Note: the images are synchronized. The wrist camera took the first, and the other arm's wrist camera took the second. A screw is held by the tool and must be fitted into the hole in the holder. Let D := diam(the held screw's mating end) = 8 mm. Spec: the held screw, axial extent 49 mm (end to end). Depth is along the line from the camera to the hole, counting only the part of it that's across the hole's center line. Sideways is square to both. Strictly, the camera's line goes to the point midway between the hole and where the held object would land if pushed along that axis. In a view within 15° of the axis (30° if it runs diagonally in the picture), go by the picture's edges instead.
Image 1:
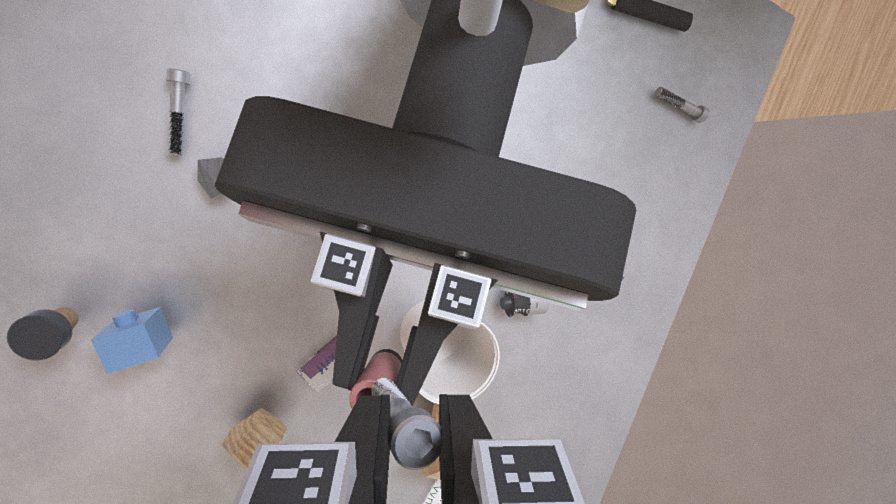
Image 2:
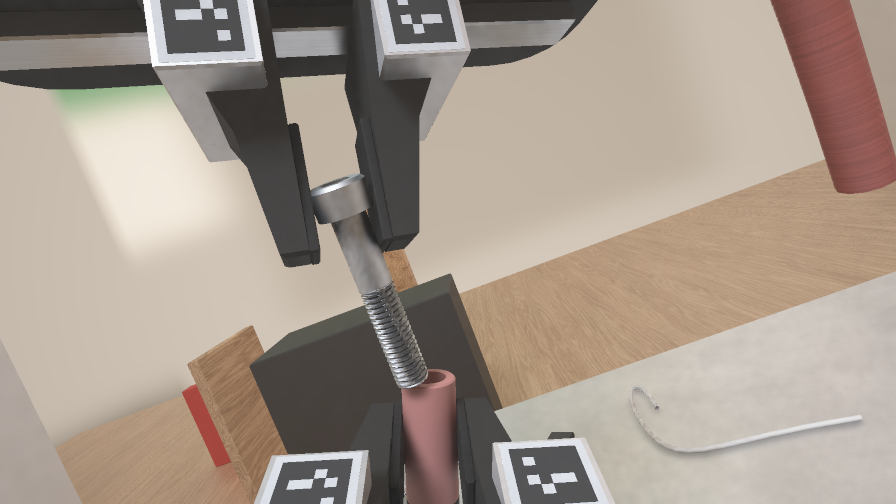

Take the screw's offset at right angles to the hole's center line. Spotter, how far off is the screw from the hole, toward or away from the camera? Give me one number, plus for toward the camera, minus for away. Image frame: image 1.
+6.2 mm
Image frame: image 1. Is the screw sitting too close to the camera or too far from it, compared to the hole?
Too close
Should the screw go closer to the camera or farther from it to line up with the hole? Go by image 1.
Farther
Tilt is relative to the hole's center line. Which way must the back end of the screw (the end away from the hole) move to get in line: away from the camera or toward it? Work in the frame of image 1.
Away from the camera
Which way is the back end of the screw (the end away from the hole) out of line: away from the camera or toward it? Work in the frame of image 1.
Toward it
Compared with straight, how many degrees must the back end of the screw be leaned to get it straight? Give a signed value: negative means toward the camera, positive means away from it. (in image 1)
+15°
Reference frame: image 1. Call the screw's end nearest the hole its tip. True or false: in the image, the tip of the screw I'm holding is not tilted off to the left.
False
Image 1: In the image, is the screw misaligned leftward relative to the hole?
No
